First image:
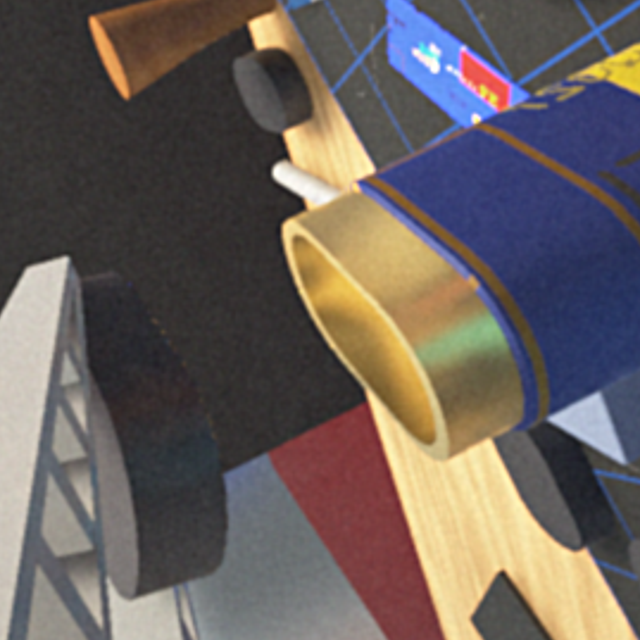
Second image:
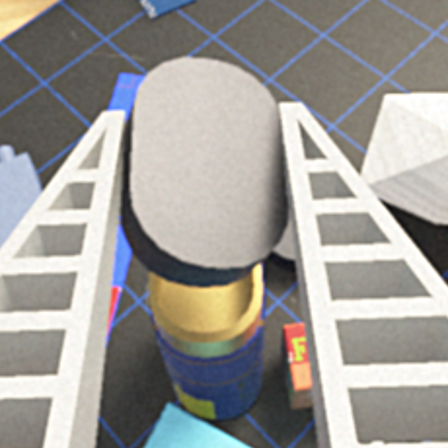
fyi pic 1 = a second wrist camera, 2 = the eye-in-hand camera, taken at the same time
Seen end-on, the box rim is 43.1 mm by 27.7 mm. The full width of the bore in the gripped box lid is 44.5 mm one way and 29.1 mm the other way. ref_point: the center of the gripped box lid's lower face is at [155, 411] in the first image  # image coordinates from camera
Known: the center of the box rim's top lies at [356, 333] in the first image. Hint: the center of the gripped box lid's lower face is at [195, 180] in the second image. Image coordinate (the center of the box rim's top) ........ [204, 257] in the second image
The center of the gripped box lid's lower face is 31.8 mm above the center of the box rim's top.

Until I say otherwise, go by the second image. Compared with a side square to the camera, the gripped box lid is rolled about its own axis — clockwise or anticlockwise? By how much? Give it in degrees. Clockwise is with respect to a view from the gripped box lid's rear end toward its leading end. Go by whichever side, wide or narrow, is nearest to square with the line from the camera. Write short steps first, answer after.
Across its leading end, its midline runs from [121, 171] to [266, 189]
Square to the camera, that would run from [131, 141] to [260, 219]
So it's rolled about 28° anticlockwise
Answer: Anticlockwise, 28°
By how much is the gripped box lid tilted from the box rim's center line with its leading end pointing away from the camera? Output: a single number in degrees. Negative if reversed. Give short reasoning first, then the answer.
Leading end at [195, 180]
10 mm back along its center line: [208, 159]
If it were straight, that would be at [192, 156]
The difference has a component of 3.2 px nearer to the camera
At about 4.11 px/mm, that's 3.2 / 4.11 = 0.8 mm
Its rear end leans asin(0.8 / 10) = 5° that way, so its leading end points further from the camera
Answer: 5
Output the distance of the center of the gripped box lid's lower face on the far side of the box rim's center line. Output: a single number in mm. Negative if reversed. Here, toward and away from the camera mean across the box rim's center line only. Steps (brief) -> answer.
The second image: leading end at [195, 180], box rim at [204, 257]
The first image: leading end at [155, 411], box rim at [356, 333]
Let g be the gap along the axis, d the offset away from the second image's camera, and s the offset to the right in the second image
s ≈ 0.2 mm
In the second image it looks 16.6 mm out along the axis: 0.4 g + 0.91 d = 16.6
In the first image it looks 31.4 mm out along the axis: 0.97 g + 0.19 d - 0.17 s = 31.4
Solving: g = 31.5 mm, d = 4.4 mm
Answer: 4.4
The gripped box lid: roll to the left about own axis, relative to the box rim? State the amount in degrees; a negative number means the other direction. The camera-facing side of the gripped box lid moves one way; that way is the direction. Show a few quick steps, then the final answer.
Across its leading end, its midline runs from [121, 171] to [266, 189]
Matched to the box rim, that would run from [121, 171] to [266, 189]
So it's rolled about 0°
Answer: 0
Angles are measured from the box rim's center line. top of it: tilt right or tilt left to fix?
left
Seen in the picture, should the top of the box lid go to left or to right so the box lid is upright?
left
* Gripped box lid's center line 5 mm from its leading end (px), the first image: [123, 419]
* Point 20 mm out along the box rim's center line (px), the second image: [199, 221]
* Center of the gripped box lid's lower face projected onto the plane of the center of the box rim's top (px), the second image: [203, 242]
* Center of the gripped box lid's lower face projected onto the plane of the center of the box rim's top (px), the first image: [342, 318]
